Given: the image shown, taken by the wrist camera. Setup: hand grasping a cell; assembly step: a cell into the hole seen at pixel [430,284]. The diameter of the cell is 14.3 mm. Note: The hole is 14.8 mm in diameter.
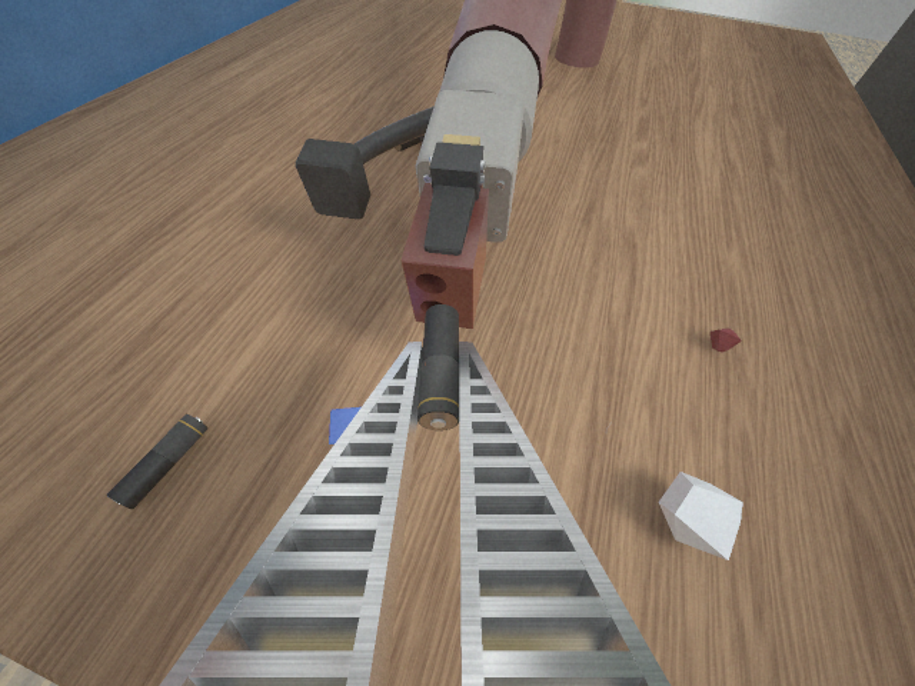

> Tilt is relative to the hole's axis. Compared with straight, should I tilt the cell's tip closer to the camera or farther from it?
Closer to the camera.

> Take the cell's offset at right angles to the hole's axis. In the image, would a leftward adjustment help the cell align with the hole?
Yes

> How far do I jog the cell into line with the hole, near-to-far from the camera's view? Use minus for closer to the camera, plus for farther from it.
+7.2 mm

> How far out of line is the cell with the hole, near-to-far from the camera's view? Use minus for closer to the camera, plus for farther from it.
-7.2 mm

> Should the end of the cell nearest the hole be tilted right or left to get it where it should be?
right
